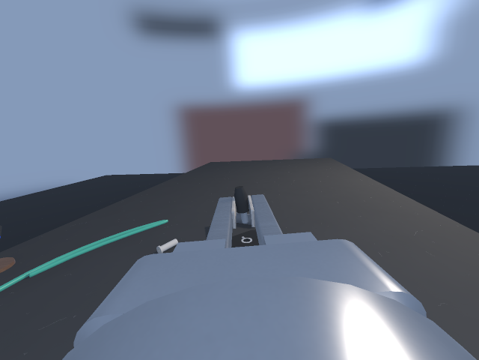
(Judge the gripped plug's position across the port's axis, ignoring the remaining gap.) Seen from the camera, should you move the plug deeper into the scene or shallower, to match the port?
Shallower

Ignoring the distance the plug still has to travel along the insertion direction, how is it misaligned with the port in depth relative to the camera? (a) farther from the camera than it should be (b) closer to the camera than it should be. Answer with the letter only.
a

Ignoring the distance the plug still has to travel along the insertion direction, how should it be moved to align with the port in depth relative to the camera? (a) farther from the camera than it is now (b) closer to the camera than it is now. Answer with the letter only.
b

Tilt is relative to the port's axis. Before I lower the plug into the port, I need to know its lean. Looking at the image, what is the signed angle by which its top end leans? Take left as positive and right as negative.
6°
